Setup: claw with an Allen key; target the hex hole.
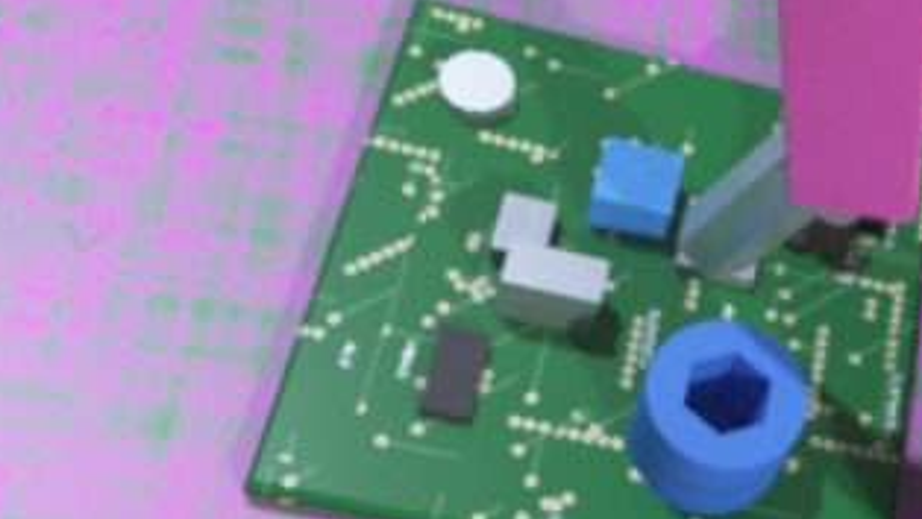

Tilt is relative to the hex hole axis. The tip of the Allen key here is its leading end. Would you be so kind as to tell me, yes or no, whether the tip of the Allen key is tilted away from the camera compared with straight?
Yes

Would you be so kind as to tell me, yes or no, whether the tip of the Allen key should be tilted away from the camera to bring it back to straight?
No

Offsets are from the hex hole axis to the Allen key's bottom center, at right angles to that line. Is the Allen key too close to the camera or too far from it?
Too far

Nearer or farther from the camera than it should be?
farther

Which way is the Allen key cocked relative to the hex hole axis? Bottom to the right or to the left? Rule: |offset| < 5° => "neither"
Left

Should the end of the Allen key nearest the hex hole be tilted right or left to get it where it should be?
right
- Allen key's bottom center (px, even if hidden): (712, 242)
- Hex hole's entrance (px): (728, 393)
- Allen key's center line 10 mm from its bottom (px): (753, 208)
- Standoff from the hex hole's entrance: 2.7 mm
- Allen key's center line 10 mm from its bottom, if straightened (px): (732, 190)
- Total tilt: 15°
